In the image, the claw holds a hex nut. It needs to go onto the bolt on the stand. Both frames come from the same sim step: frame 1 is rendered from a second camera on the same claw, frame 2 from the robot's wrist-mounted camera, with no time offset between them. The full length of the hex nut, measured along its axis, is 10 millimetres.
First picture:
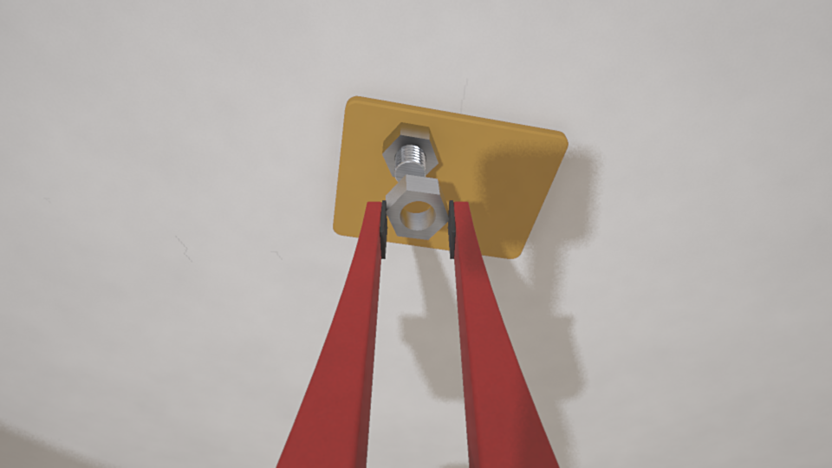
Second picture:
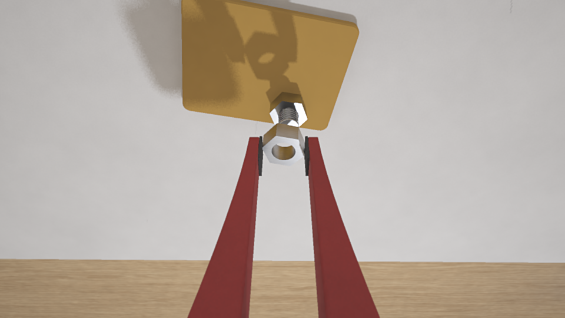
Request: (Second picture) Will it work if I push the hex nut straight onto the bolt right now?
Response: No. Swing the hex nut's rear end 3° right and 3° towards the camera, pivoting on its leading end. Shift the hex nut 2 mm right and 2 mm away from the camera. Then push it straight on.
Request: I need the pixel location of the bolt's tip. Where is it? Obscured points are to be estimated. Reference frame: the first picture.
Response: (410, 174)
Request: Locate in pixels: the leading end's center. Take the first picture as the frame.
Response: (416, 199)
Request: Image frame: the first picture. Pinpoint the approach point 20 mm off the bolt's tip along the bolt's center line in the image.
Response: (409, 207)
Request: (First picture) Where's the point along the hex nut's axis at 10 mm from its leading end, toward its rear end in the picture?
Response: (417, 215)
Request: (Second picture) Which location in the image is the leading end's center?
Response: (284, 138)
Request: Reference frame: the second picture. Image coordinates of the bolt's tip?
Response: (288, 127)
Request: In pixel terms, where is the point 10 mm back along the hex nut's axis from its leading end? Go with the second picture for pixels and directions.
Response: (283, 151)
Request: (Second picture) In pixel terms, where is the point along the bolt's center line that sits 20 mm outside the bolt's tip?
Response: (289, 151)
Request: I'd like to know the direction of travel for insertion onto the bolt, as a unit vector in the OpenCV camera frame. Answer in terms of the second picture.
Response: [0.00, -0.67, 0.75]
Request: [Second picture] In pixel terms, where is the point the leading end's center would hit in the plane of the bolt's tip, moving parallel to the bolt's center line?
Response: (284, 124)
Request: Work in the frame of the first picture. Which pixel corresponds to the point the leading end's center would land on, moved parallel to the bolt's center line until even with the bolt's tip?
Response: (416, 179)
